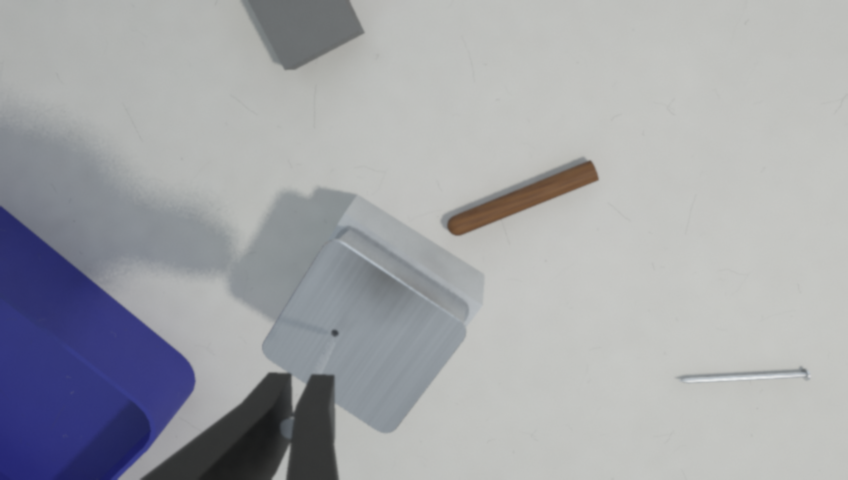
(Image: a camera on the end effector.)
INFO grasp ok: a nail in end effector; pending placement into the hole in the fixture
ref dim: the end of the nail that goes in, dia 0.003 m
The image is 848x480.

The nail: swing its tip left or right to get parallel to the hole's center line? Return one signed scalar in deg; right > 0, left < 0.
6.0
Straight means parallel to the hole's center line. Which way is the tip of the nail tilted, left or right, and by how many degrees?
Left, 6.0 degrees
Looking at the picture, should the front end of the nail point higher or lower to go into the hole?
higher
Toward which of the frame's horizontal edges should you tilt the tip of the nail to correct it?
Toward the top edge
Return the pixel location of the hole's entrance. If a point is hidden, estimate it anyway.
[334, 333]
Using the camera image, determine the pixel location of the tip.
[333, 339]
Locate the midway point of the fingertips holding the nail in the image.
[302, 406]
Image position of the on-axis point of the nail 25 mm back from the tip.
[320, 366]
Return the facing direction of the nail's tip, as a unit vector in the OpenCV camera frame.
[0.03, -0.22, 0.98]
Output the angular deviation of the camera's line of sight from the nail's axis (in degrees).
25.3
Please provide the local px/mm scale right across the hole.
2.3
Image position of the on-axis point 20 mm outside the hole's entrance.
[319, 354]
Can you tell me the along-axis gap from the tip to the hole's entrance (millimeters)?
4.5
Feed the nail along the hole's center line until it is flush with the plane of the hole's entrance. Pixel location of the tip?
[336, 334]
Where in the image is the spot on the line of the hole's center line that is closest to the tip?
[331, 337]
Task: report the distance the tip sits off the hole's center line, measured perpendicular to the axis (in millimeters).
1.0
